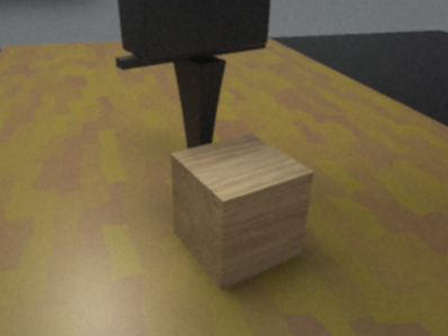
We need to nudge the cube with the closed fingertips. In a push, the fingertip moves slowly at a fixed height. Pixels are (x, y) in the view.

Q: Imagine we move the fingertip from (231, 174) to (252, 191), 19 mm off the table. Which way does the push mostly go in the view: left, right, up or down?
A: right

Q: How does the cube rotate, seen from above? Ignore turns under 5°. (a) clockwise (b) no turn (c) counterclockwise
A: a
